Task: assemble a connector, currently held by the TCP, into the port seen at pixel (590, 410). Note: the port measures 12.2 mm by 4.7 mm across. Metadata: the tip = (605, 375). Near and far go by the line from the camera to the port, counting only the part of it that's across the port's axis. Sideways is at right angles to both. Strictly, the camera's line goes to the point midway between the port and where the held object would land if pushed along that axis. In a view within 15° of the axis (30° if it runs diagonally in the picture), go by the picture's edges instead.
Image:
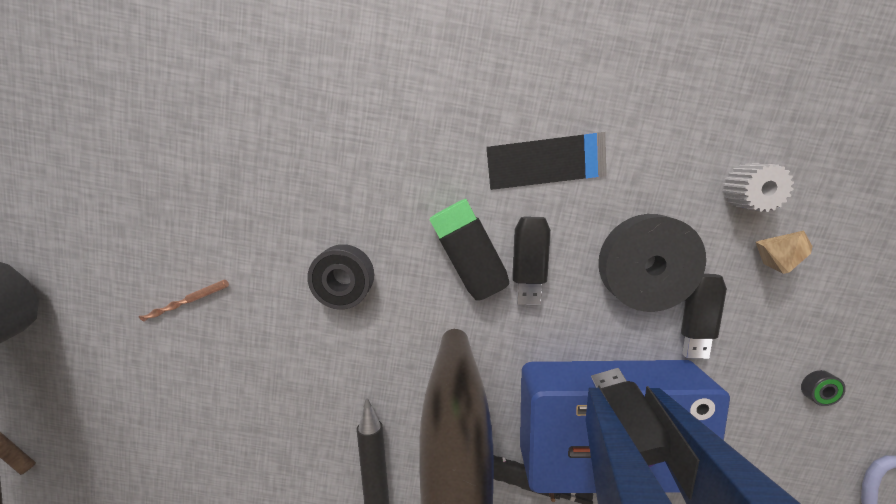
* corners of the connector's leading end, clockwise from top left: (590, 375), (618, 367), (621, 375), (593, 383)
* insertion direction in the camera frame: [0.02, -0.24, 0.97]
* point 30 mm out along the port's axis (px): (614, 454)
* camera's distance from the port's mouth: 22.4 cm
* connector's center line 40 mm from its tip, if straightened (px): (649, 438)
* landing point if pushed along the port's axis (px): (592, 356)
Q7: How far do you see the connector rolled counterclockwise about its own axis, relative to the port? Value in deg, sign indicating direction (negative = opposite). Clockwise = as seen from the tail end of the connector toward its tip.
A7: 20
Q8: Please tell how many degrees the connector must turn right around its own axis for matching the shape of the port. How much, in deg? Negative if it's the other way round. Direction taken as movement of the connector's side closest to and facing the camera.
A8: 20
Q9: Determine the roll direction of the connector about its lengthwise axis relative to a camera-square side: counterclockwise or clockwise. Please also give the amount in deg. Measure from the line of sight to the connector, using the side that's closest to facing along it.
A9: clockwise, 10°
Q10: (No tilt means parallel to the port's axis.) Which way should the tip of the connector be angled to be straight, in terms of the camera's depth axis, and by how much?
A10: Away from the camera, 3°
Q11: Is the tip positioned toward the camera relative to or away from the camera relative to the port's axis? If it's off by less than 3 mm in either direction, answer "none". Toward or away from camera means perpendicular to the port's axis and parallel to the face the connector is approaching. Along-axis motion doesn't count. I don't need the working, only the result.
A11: toward
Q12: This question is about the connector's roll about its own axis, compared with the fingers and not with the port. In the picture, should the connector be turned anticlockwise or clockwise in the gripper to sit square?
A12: clockwise
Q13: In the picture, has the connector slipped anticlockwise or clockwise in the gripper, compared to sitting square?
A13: anticlockwise
